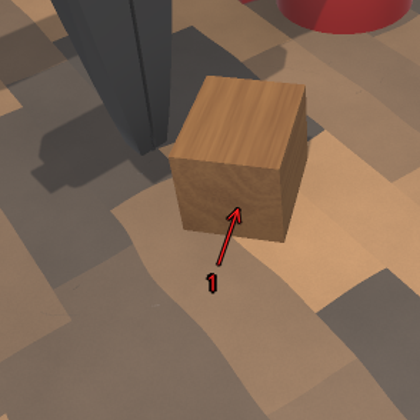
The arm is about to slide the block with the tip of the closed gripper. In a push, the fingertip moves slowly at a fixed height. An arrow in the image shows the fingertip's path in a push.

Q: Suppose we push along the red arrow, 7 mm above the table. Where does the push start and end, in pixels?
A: From [218, 264] to [237, 209]

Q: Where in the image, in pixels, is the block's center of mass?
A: [244, 157]

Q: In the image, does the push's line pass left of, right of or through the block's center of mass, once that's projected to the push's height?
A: Through it

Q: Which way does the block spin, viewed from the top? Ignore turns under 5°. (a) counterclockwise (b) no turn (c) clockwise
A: b
